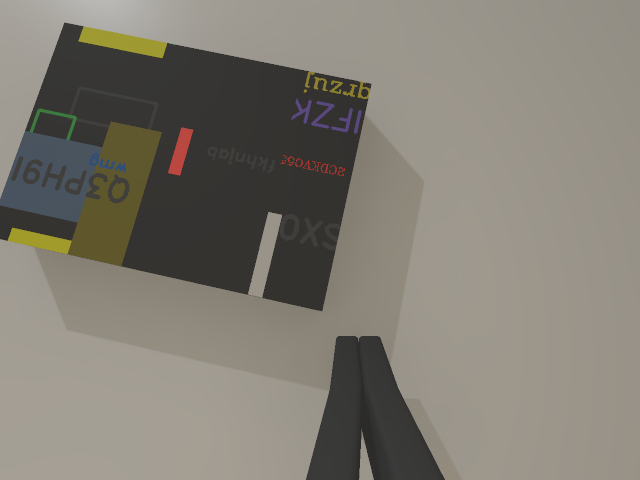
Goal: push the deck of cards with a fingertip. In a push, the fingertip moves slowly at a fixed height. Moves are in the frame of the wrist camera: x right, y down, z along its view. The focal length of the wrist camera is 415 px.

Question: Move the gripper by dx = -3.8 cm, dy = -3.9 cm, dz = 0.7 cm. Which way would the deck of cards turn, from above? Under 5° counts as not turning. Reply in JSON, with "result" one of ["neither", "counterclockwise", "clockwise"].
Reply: {"result": "neither"}
